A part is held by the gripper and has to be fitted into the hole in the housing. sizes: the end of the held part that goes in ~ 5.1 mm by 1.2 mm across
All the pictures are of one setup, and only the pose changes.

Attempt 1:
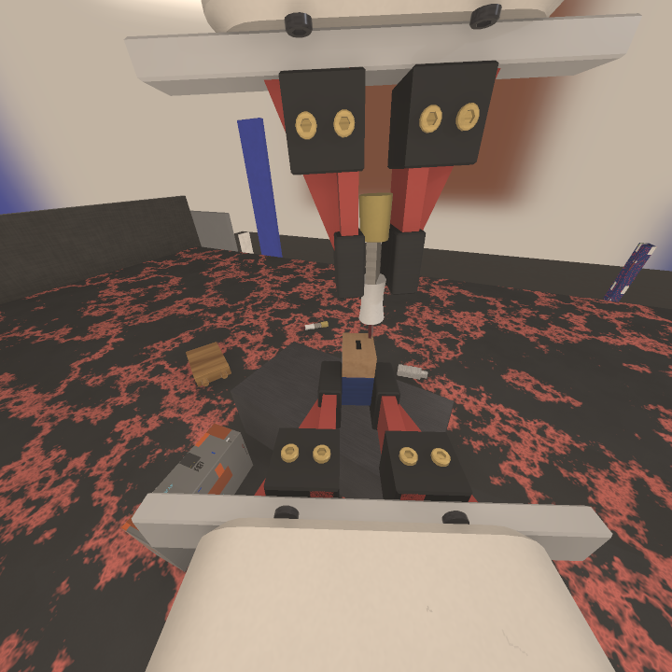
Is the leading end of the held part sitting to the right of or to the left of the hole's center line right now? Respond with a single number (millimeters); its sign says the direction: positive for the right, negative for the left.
4.1

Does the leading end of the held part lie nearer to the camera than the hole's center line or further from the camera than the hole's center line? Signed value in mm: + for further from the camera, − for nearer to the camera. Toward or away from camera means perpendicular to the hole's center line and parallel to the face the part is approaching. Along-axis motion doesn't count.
6.9

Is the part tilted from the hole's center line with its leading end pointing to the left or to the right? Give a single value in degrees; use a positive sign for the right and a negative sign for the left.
3

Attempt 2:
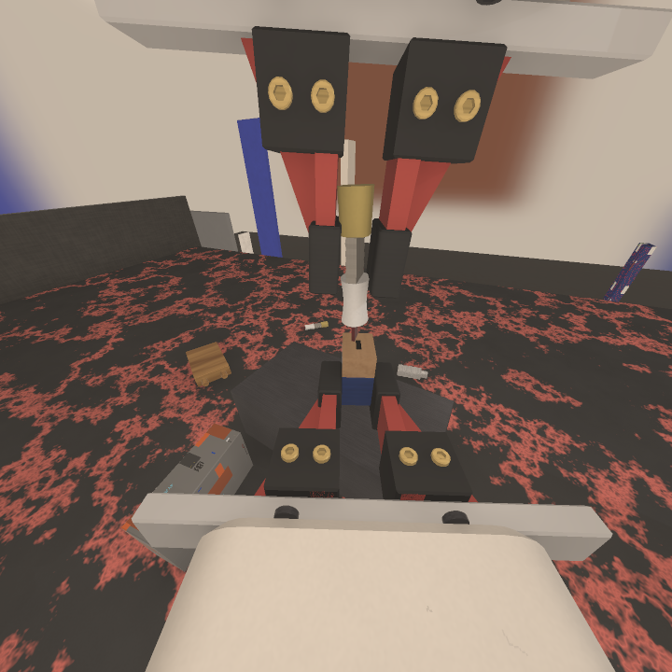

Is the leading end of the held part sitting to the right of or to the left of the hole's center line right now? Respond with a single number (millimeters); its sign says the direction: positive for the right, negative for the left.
-1.6

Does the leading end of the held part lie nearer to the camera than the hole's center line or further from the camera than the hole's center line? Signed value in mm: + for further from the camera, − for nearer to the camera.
0.8

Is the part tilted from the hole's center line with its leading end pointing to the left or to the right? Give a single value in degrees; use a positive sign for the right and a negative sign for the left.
3

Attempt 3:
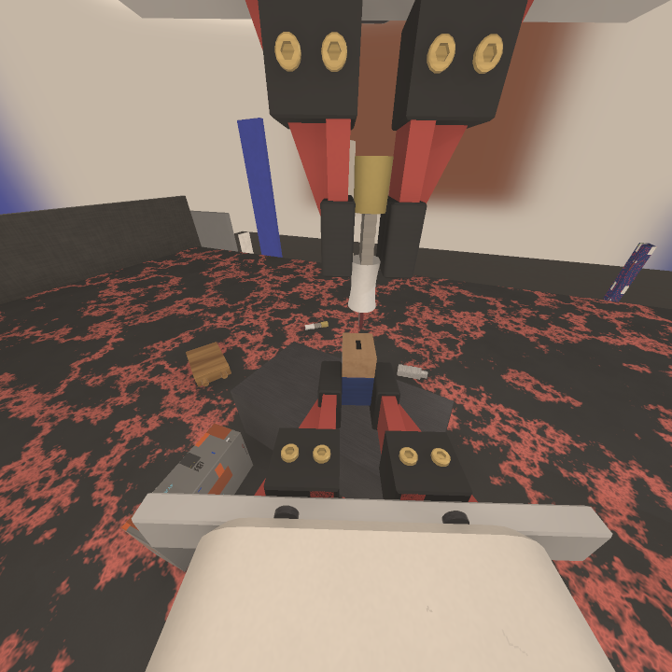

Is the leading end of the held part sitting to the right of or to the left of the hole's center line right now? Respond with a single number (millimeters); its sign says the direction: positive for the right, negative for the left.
0.0

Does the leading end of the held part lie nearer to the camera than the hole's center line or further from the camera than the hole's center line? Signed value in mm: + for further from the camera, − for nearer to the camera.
0.0

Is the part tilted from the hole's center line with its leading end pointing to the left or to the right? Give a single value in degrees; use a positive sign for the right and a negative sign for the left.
0

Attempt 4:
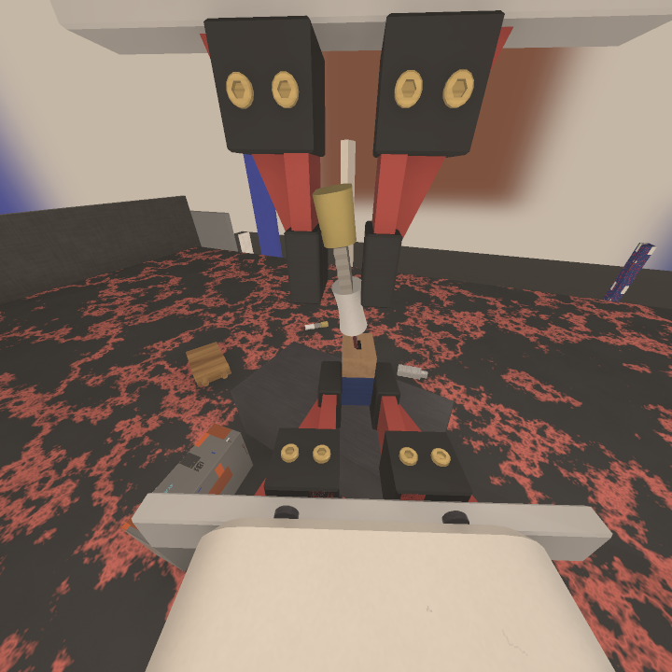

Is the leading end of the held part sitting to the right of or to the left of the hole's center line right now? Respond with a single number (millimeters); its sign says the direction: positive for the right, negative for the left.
-0.9

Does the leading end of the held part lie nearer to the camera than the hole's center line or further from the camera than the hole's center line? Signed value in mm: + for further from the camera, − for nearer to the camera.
-3.4

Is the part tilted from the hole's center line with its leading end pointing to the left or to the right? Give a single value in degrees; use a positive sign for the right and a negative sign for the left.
10
